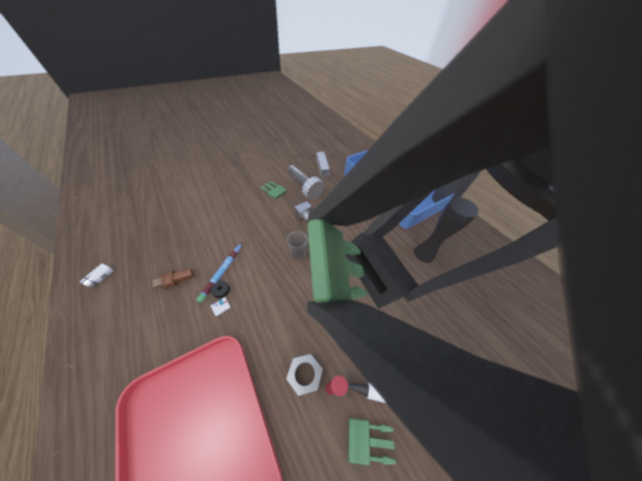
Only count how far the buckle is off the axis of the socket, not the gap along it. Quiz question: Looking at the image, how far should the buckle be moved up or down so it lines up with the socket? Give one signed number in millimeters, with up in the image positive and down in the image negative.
+1.2 mm
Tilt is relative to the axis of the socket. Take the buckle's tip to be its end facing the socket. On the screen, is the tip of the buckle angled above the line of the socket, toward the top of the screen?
No
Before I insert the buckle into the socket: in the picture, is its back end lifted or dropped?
Lifted
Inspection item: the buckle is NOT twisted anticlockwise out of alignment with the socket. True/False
True
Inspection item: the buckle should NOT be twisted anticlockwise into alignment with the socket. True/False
False
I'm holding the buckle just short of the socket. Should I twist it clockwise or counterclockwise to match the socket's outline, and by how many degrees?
Counterclockwise, 22 degrees.
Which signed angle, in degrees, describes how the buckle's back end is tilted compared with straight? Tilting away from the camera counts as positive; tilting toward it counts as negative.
-8°
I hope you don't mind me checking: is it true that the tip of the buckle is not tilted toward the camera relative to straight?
Yes
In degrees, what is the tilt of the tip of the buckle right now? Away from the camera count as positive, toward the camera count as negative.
+8°
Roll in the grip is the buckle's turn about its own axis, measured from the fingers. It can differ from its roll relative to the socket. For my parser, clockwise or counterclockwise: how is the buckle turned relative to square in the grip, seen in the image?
counterclockwise
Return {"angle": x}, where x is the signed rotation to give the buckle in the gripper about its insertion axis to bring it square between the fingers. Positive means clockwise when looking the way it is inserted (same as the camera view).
{"angle": 12}
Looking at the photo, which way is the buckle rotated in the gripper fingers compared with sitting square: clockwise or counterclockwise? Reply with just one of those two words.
counterclockwise
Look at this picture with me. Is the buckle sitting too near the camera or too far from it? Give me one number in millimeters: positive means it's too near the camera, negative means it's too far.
-2.6 mm
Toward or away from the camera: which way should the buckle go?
Toward the camera
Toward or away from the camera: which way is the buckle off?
Away from the camera
